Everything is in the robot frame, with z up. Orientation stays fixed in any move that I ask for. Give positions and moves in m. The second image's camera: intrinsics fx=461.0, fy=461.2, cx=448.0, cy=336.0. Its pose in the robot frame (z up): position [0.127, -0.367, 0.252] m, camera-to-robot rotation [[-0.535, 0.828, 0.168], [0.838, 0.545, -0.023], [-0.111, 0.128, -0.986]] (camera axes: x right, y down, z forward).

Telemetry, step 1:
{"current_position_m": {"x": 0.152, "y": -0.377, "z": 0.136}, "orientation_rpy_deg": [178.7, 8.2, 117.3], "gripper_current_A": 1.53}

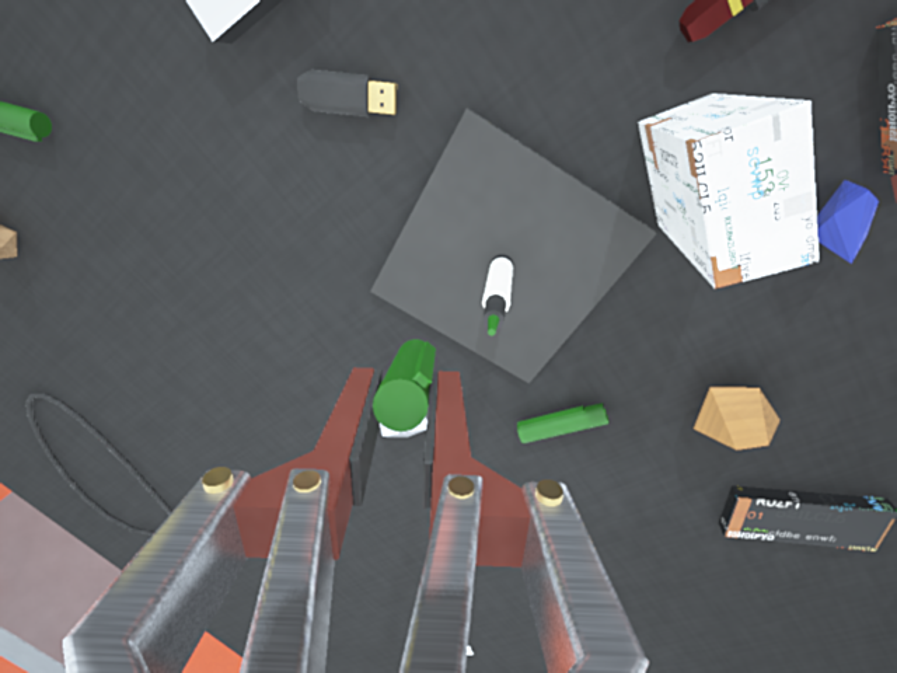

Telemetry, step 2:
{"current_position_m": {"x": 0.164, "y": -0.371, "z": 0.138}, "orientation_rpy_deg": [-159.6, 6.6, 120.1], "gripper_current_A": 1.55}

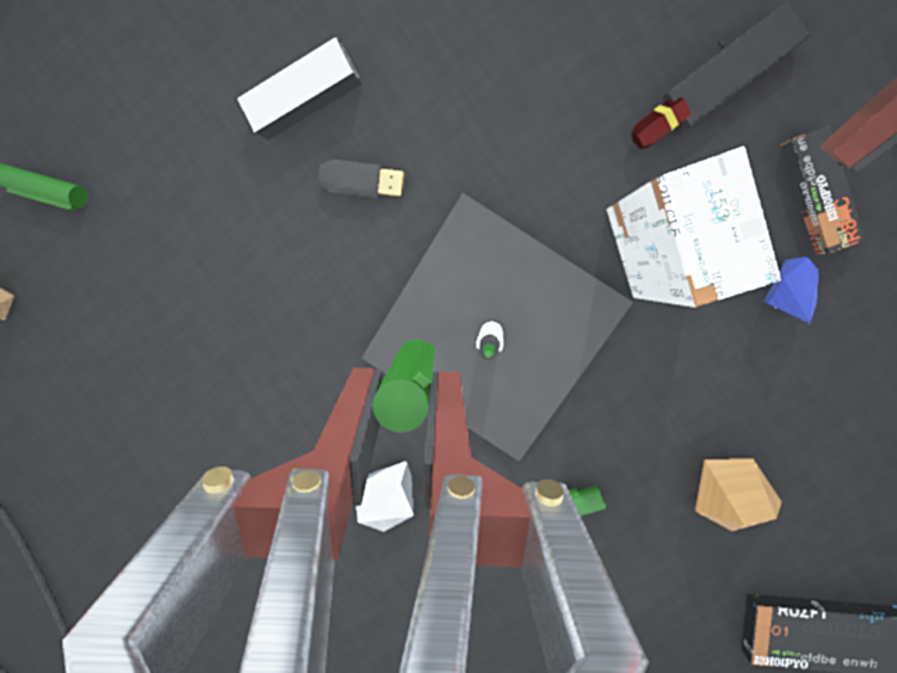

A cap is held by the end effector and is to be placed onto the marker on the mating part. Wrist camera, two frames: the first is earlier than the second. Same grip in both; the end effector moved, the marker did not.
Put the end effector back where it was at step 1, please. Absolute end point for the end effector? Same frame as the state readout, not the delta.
{"x": 0.152, "y": -0.377, "z": 0.136}
